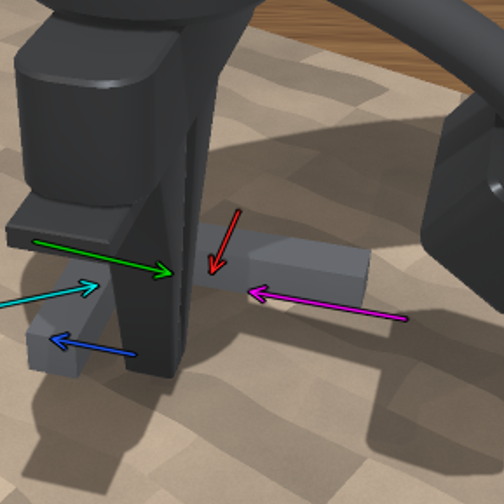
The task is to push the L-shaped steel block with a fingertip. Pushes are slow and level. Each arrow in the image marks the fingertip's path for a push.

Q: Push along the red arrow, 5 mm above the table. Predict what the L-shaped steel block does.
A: It slides, and turns clockwise by about 10° (seen from above).
